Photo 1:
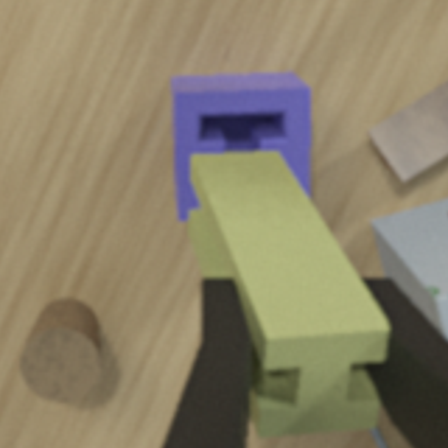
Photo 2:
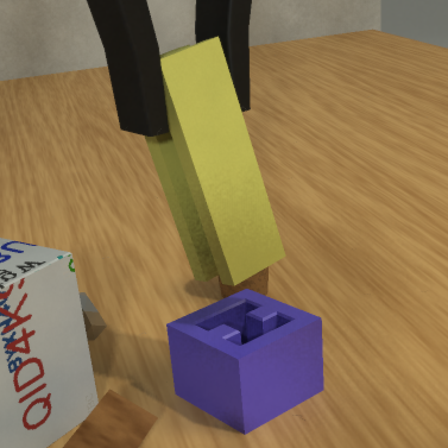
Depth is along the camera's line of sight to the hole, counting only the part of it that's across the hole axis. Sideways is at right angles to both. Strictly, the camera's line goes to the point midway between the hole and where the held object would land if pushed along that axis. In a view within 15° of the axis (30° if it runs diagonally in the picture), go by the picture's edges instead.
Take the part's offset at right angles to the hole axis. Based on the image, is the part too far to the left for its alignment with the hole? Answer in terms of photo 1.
Yes
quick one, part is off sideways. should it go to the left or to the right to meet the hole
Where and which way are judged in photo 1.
to the right
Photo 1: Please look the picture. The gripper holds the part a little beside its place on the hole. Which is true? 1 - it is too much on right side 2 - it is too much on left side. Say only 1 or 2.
2
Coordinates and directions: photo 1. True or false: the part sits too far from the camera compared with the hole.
True
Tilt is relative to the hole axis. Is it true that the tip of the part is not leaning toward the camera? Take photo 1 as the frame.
No
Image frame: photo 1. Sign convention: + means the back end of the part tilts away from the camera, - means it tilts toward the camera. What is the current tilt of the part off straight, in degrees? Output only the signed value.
+14
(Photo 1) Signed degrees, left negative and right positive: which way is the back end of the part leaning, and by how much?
+2°
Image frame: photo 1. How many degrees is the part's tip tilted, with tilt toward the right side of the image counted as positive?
-2°
